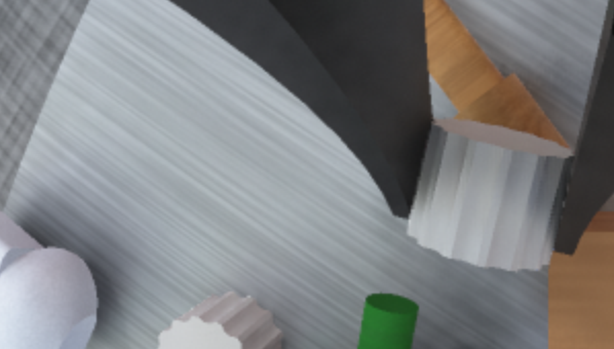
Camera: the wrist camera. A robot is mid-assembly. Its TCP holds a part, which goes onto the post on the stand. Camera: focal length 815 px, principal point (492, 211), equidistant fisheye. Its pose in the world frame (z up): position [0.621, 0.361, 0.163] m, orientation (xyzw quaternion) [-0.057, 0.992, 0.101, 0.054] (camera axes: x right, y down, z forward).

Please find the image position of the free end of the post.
(392, 303)

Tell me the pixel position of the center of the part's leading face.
(478, 244)

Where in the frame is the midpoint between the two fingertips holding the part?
(492, 196)

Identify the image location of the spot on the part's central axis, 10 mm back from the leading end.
(492, 186)

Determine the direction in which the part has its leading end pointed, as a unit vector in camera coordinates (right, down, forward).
[-0.23, 0.95, 0.23]

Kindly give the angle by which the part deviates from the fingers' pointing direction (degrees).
58°

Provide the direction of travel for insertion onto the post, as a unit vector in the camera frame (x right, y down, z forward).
[-0.20, 0.96, 0.22]

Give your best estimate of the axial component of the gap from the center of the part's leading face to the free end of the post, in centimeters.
1.13 cm

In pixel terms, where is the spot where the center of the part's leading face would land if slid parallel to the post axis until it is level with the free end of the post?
(465, 307)

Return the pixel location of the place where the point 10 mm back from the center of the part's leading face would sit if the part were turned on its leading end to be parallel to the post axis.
(490, 185)

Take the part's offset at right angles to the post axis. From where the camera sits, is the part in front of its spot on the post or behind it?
behind

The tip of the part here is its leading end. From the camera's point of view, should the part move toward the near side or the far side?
Toward the near side.

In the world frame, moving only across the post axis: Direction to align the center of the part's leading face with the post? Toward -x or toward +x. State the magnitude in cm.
+x, 1.12 cm

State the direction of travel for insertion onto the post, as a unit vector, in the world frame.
[0.10, 0.99, 0.00]

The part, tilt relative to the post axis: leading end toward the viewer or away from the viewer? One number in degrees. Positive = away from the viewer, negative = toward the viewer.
1

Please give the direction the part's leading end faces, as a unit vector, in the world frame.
[0.13, 0.99, -0.01]

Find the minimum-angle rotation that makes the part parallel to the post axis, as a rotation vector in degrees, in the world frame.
[1, 0, 2]

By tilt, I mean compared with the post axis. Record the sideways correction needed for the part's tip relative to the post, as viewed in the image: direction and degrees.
Right, 2°

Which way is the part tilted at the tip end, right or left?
Left
